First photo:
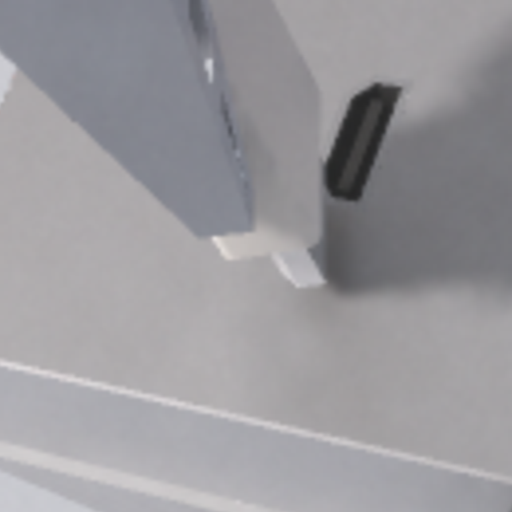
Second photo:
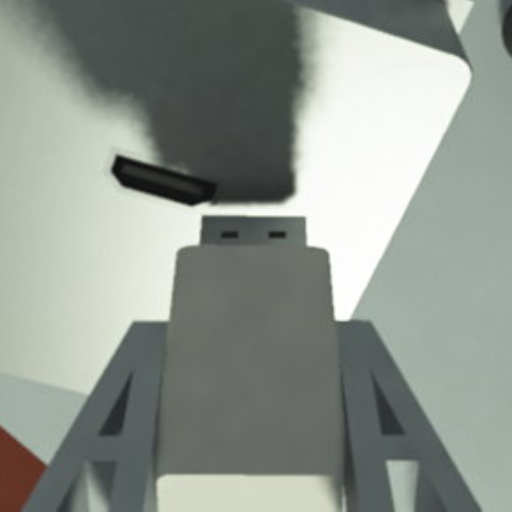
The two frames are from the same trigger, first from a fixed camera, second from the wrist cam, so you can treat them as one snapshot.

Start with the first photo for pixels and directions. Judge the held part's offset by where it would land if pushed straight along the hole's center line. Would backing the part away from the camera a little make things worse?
No
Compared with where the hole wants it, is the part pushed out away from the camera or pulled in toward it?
Pulled in
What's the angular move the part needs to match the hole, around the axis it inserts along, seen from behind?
19 degrees clockwise
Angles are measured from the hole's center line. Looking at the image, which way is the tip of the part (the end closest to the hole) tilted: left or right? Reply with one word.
right
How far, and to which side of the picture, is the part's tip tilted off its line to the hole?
3° to the right
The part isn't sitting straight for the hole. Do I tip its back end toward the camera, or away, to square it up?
Toward
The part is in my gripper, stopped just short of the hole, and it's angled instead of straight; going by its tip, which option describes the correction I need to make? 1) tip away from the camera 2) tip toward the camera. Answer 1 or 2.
1
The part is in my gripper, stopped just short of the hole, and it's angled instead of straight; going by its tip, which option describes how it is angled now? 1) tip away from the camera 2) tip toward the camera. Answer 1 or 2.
2
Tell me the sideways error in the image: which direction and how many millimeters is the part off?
Left, 8 mm
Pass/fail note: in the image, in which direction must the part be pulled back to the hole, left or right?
Right
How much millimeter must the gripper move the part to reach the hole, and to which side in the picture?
8 mm to the right
